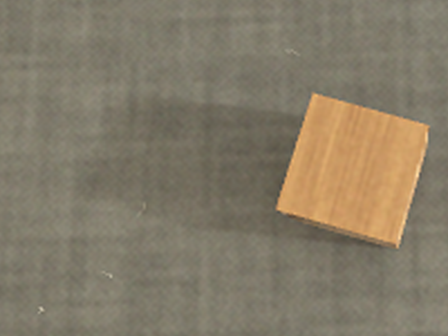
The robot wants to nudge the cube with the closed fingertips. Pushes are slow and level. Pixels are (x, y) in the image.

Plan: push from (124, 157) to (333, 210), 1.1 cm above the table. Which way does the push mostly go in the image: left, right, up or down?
right

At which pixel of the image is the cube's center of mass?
(357, 175)

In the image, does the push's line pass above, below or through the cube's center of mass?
Below it

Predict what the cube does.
It slides, and turns counterclockwise by about 20° (seen from above).
